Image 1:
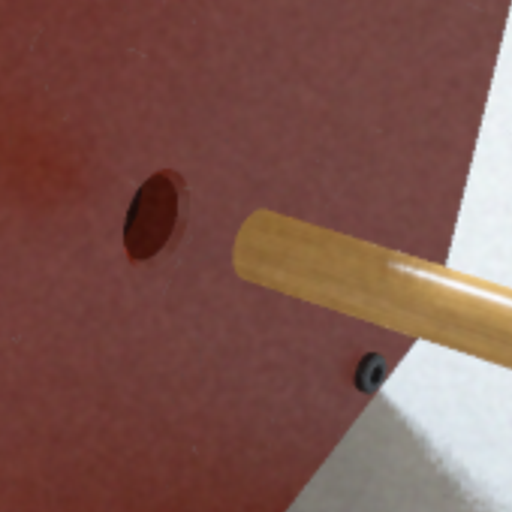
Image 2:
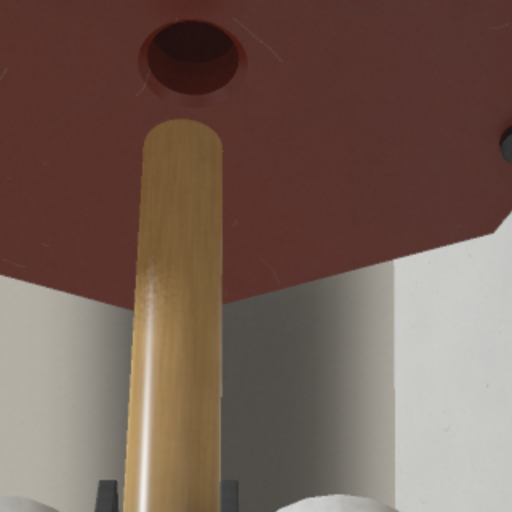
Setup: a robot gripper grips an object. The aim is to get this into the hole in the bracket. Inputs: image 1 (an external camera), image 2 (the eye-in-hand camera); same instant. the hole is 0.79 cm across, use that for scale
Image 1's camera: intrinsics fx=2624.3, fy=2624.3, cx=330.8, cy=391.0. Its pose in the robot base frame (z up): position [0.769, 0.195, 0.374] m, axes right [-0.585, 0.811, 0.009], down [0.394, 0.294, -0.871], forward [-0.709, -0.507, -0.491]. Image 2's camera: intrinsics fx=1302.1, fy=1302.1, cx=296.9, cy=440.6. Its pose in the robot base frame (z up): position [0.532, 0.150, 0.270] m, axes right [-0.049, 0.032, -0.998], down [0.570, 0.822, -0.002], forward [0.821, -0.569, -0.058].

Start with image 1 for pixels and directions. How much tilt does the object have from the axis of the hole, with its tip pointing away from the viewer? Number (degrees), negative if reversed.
0
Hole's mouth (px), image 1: [157, 220]
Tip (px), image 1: [255, 244]
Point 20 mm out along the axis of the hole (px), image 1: [338, 280]
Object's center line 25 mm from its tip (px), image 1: [496, 324]
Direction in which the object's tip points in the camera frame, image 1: [-0.81, -0.29, 0.51]
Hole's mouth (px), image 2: [192, 64]
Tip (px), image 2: [183, 149]
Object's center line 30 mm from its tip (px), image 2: [173, 456]
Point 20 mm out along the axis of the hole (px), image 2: [189, 235]
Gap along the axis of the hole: 10.8 mm
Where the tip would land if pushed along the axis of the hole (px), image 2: [185, 61]
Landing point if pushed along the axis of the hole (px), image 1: [159, 212]
